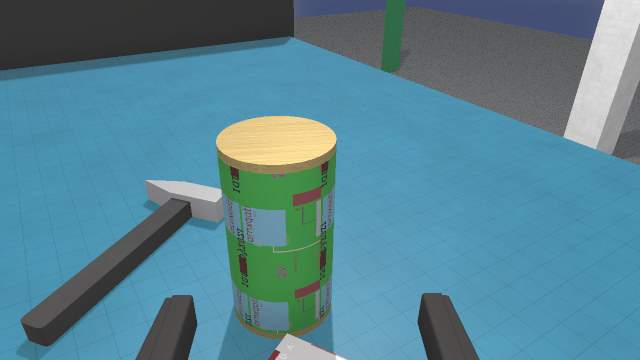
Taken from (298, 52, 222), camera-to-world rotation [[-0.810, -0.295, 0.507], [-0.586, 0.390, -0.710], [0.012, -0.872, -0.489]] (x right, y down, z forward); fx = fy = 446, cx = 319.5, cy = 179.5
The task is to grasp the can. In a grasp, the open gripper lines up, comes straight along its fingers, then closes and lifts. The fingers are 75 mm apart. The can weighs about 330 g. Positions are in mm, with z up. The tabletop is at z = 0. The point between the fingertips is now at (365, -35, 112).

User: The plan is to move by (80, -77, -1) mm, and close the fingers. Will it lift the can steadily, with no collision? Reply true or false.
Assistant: true
